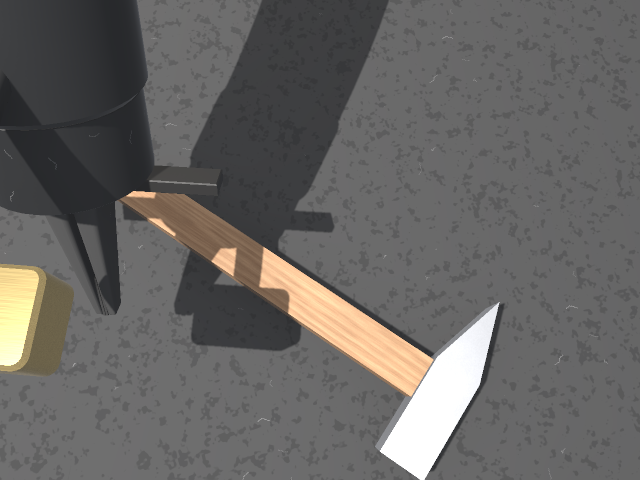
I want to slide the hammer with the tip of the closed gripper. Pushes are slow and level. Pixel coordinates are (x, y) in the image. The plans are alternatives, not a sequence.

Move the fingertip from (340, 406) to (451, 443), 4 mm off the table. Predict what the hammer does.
It slides, and turns counterclockwise by about 30° (seen from above).

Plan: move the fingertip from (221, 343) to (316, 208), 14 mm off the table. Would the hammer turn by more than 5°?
Yes

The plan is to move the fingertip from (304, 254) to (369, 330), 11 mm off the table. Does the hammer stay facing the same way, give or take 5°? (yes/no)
no

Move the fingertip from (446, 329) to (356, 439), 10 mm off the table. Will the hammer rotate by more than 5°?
Yes

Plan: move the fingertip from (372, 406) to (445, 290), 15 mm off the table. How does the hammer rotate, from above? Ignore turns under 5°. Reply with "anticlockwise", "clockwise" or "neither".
clockwise

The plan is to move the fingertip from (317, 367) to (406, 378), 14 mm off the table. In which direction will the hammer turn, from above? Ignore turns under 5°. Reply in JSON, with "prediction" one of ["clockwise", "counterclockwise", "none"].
{"prediction": "clockwise"}

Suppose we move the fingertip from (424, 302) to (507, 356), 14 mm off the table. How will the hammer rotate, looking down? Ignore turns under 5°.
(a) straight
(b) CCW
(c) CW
c

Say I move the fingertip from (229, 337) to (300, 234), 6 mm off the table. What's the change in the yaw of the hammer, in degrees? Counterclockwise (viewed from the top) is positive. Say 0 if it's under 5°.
-28
